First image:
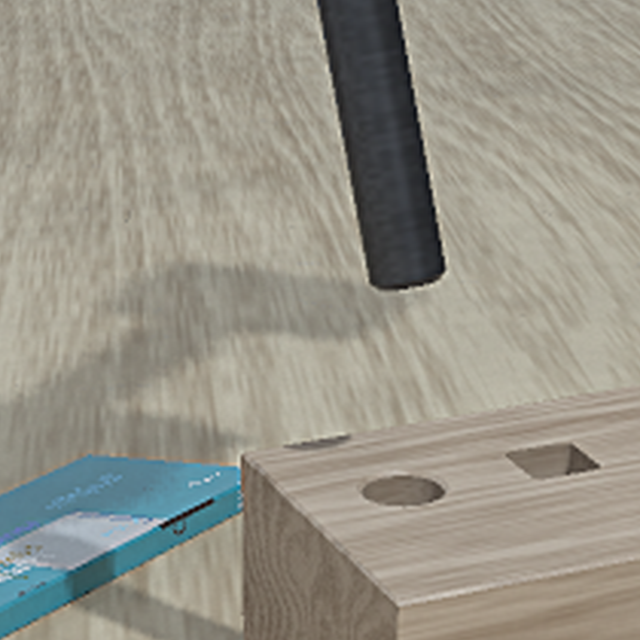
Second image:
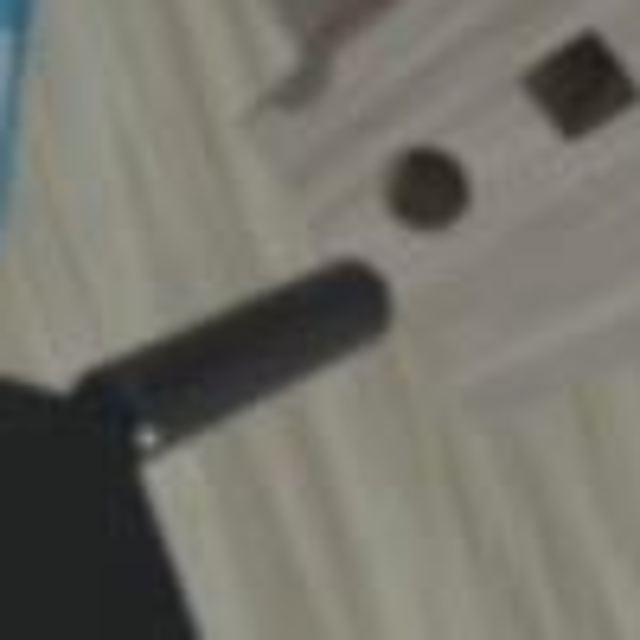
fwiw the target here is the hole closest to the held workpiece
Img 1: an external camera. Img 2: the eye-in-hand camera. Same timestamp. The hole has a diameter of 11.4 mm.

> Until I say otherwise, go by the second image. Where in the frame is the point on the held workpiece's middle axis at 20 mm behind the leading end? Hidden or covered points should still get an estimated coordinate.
(255, 349)
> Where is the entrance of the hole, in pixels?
(423, 190)
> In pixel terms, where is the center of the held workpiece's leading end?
(357, 300)
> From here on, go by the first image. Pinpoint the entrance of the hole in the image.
(402, 487)
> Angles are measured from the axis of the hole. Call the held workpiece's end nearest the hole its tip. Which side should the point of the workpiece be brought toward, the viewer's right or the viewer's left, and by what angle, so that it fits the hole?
The viewer's left, 11°
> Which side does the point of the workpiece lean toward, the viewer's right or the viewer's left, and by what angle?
The viewer's right, 11°
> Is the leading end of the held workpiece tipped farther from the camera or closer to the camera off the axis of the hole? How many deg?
13° closer
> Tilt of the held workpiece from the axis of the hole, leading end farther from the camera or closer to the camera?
closer
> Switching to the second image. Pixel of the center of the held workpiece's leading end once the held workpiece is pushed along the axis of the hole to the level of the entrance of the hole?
(429, 194)
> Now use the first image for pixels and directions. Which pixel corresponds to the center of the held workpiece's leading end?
(409, 284)
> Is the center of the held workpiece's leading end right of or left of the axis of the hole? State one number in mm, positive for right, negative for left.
1
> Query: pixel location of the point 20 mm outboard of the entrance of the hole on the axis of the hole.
(403, 352)
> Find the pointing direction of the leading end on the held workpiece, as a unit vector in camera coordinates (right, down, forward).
[0.17, 0.98, 0.14]
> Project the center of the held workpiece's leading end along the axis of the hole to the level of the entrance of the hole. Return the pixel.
(407, 489)
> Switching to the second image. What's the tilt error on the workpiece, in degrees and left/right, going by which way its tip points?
15° right
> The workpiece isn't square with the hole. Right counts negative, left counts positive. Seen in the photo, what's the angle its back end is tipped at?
15°
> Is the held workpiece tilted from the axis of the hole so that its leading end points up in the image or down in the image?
down
